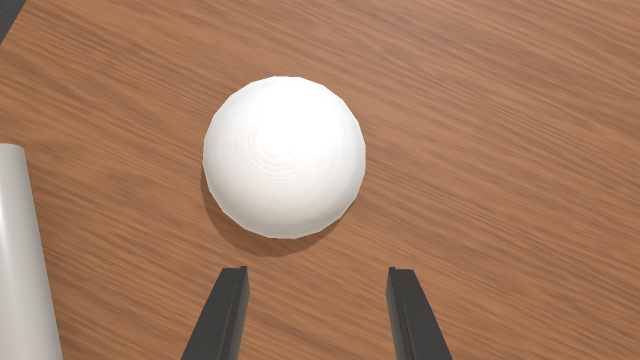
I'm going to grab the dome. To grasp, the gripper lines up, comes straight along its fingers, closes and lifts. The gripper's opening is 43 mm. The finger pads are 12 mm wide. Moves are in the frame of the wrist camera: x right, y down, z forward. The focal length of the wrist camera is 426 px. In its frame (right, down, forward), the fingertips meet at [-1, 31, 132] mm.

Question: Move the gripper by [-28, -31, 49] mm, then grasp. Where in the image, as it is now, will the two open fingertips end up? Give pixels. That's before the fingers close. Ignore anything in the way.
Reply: [201, 179] and [302, 180]

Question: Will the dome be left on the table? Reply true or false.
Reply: true
